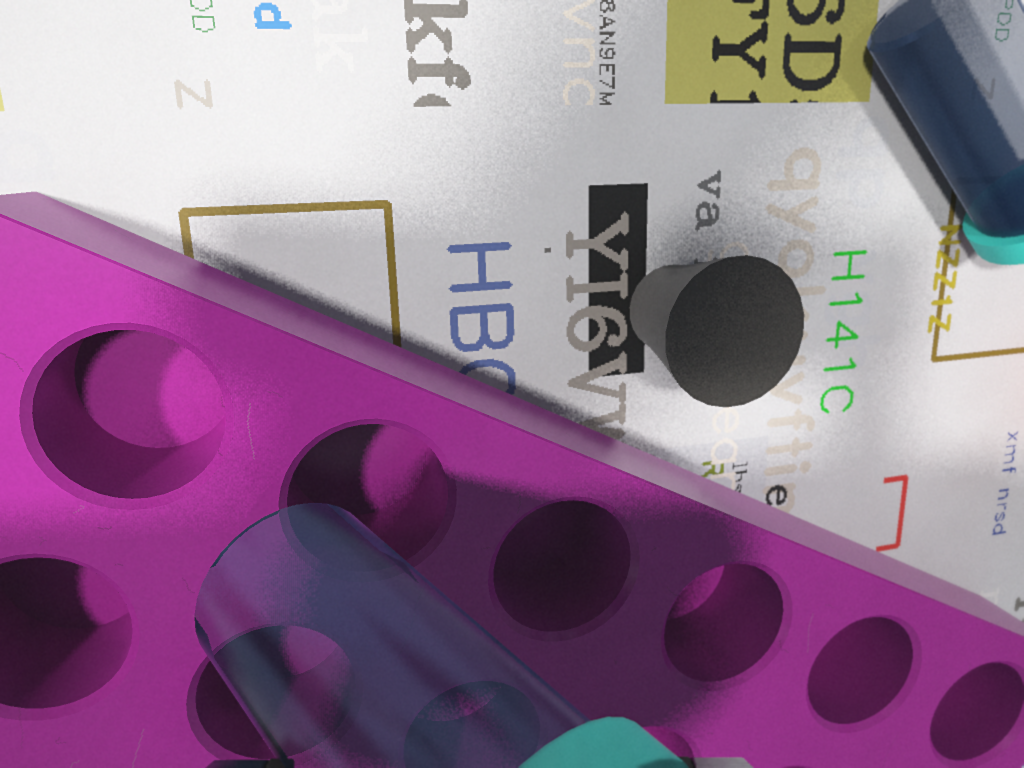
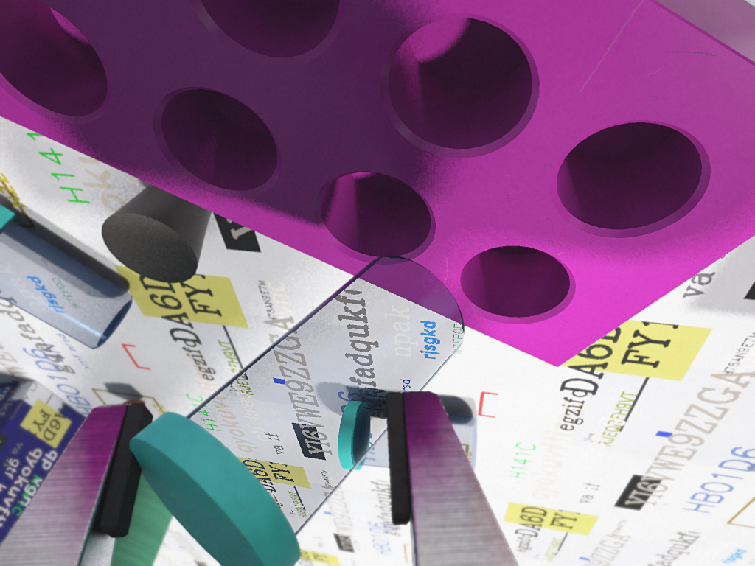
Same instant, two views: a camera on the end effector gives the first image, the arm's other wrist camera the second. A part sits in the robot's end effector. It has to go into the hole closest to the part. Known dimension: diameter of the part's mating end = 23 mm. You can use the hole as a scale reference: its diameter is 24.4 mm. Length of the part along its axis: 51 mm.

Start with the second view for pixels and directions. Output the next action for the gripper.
Swing the part's back end 27 degrees right and 3 degrees to the far side, pivoting on its tip. Move the part 11.8 mm left and 2.4 mm to the far side. Then guide it straight in.
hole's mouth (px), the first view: (370, 502)
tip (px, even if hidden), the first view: (286, 585)
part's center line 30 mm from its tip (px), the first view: (426, 741)
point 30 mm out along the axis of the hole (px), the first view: (393, 605)
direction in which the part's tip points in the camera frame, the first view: [-0.65, -0.32, 0.69]
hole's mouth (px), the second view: (373, 221)
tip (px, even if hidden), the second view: (413, 305)
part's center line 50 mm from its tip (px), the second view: (205, 509)
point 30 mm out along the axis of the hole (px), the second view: (341, 332)
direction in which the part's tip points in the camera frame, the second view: [0.60, -0.53, 0.60]
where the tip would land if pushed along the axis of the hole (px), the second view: (429, 226)
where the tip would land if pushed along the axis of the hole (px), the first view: (288, 512)
